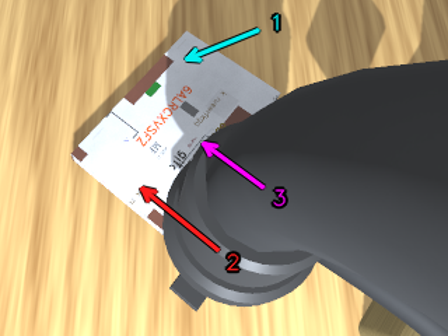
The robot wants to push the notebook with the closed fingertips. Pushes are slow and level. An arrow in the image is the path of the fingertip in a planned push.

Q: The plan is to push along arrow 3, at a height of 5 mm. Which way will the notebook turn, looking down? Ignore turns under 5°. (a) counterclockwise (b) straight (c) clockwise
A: b
